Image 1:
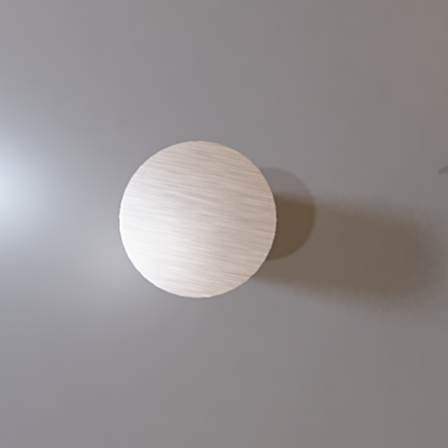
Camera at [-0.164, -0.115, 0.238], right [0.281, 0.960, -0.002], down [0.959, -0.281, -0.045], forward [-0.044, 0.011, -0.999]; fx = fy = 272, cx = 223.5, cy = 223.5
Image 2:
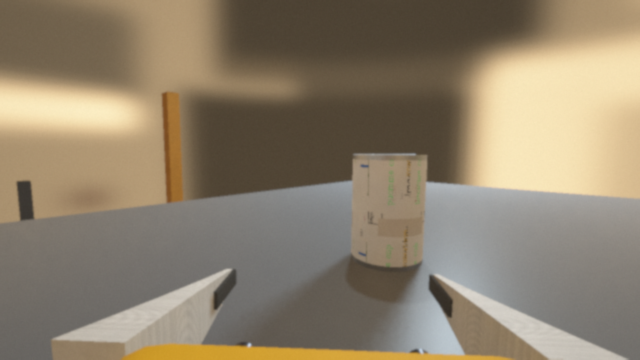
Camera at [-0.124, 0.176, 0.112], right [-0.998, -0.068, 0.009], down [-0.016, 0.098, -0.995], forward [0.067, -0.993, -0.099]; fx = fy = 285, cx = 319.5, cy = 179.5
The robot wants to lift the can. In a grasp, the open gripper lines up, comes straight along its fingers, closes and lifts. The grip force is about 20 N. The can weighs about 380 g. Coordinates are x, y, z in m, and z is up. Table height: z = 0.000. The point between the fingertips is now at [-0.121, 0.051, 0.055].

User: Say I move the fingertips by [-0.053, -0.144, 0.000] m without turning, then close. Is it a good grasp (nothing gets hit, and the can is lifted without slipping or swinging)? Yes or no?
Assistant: No

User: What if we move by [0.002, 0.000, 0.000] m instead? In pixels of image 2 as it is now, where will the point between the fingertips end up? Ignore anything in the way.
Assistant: [325, 278]

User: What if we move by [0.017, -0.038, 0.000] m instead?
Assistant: [304, 249]

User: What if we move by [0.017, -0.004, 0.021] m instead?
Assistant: [295, 229]

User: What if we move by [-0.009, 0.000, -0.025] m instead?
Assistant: [349, 331]
